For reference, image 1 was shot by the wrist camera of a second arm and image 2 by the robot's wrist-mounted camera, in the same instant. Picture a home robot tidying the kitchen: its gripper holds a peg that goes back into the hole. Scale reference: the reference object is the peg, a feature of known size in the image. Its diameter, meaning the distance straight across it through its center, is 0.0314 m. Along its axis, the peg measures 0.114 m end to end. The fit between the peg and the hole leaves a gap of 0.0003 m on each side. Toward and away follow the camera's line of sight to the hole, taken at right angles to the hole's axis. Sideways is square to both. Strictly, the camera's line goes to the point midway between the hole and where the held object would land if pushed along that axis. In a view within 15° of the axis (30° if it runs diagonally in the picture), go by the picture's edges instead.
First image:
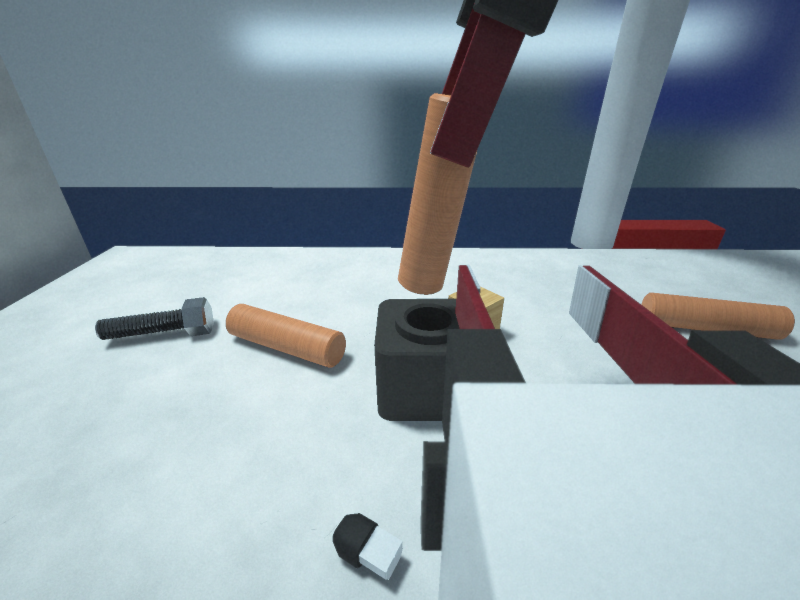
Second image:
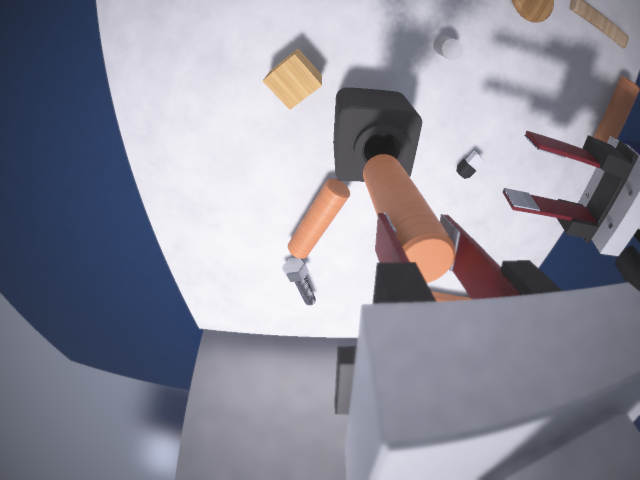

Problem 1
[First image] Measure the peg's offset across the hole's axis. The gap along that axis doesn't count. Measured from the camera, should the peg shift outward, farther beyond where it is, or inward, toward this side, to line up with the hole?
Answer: Inward
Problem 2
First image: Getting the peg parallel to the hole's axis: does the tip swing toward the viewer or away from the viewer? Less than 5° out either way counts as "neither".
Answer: neither
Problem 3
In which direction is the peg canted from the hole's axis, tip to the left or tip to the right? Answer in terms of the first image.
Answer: left
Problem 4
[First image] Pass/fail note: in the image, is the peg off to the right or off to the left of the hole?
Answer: Off to the left
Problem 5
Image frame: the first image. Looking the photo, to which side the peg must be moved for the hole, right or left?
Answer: Right
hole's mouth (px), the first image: (429, 316)
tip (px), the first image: (419, 284)
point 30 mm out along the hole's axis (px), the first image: (430, 278)
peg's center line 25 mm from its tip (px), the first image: (426, 250)
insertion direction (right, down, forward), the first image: [0.01, 0.86, 0.50]
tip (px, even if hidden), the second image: (382, 172)
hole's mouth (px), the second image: (382, 151)
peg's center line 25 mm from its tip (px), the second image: (388, 185)
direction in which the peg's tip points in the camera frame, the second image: [-0.02, -0.57, 0.82]
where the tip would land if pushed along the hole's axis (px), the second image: (377, 157)
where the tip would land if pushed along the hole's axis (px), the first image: (419, 313)
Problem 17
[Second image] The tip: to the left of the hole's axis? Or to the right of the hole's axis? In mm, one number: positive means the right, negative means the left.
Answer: -6
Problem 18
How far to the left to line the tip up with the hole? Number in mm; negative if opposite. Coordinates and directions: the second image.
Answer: -6
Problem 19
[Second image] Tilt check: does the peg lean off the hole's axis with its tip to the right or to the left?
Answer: left
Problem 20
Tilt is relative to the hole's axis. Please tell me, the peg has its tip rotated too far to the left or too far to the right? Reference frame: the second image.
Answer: Too far to the left.
